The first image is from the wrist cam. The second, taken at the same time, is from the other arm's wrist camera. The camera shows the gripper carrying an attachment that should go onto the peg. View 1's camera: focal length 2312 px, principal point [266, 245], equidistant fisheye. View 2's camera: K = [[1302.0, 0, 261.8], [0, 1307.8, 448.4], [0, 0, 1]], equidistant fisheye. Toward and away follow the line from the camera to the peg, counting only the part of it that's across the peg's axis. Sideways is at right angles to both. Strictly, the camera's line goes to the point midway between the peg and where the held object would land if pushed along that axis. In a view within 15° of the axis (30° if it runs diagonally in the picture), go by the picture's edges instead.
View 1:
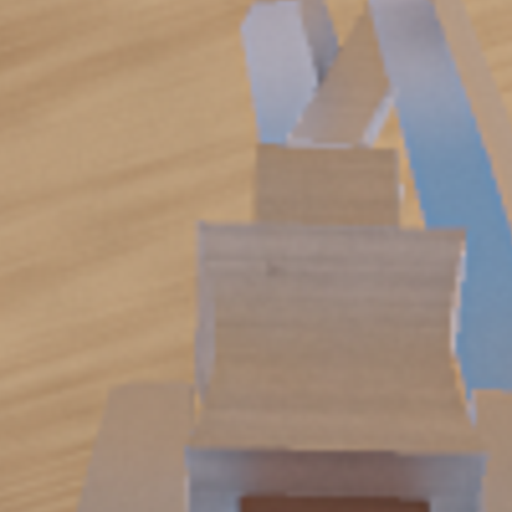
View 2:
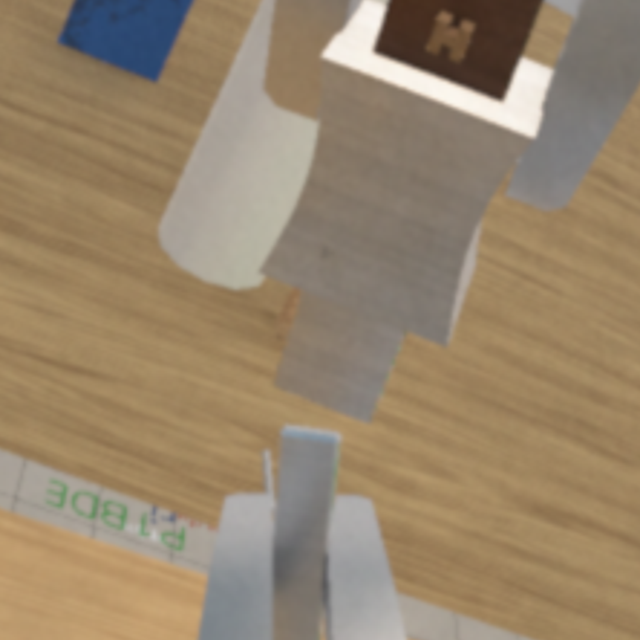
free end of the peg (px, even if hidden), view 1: [321, 157]
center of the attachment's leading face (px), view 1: [325, 177]
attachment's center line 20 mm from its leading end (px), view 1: [328, 342]
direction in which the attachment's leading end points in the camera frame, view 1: [0.01, -0.61, 0.79]
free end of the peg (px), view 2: [310, 430]
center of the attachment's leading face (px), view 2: [328, 389]
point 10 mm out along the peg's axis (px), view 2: [317, 346]
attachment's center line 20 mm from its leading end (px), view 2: [382, 237]
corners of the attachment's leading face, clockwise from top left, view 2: [288, 352], [383, 390], [369, 427], [270, 387]
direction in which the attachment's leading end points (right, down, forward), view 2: [-0.23, 0.70, 0.67]
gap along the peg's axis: 4.9 mm
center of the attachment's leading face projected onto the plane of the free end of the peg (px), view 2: [324, 429]
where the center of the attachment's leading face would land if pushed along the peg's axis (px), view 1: [338, 152]
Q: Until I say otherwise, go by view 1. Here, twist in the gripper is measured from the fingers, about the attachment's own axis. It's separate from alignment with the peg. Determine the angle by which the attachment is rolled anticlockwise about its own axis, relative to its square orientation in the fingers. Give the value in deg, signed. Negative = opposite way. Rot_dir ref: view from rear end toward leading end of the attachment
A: 0
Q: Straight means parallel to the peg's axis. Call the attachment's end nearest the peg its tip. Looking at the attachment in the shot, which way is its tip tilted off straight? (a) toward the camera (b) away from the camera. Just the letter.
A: a
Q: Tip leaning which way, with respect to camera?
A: Toward the camera.
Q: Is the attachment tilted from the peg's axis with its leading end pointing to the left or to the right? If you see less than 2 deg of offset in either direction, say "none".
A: left
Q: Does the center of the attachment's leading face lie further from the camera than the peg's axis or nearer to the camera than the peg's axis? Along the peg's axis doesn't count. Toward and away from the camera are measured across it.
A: nearer
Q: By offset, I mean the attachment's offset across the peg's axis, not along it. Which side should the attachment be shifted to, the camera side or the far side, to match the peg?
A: The far side, 1.1 mm.
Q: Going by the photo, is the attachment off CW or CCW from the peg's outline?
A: It's off 5° CW.
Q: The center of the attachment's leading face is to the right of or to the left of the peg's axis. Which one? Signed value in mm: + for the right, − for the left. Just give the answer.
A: 1.0
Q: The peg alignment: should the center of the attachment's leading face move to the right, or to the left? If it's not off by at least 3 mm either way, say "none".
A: none
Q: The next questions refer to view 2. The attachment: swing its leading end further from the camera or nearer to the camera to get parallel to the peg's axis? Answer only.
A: nearer
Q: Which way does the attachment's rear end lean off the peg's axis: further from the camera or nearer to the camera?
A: nearer
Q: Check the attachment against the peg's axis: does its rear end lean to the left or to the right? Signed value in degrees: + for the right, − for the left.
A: 11
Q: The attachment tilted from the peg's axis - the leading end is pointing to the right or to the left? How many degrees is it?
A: left, 11 deg
